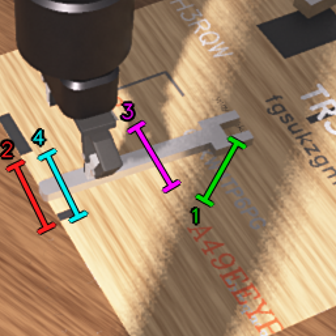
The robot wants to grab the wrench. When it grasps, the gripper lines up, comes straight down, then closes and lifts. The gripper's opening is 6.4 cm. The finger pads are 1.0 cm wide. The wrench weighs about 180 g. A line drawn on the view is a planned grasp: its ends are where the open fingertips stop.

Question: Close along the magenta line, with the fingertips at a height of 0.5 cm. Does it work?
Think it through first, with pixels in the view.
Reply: Open fingertips: [136, 127] and [171, 186]
Way in: clear.
The fingers overlap it by 0.3 cm from their tips.
Width at the pads: 1.3 cm
Once gripped, the pads press on it head-on.
Weight: about 180 g
Center of mass: [154, 156], 0.1 cm horizontally from the middle of where it's gripped
The pads can hold that.
Answer: Yes.
